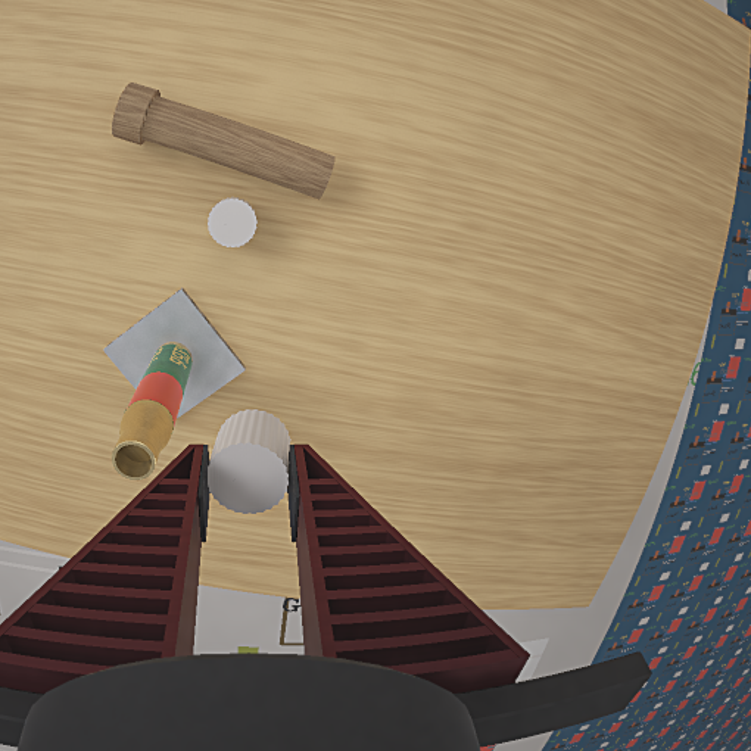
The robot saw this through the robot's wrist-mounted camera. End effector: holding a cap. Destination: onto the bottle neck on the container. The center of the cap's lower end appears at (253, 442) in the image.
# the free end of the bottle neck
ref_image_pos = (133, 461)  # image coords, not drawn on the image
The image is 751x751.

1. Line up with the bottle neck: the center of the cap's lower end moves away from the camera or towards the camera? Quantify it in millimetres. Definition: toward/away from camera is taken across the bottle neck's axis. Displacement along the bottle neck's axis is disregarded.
Away, 18.1 mm
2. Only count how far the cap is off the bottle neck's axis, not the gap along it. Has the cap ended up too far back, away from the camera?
No
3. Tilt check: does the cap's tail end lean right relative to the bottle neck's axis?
No
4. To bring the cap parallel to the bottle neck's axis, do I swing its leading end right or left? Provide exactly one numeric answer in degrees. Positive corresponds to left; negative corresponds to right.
5
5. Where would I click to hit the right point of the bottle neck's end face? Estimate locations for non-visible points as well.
(155, 466)
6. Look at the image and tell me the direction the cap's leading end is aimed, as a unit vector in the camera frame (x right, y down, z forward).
[0.09, -0.20, 0.98]
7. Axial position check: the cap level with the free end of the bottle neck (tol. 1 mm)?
No
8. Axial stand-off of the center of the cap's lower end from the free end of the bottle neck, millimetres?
8.8 mm
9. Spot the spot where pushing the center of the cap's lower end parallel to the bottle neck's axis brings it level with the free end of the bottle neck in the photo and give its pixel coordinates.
(253, 428)
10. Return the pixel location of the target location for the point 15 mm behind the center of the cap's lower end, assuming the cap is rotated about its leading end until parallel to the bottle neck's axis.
(254, 470)
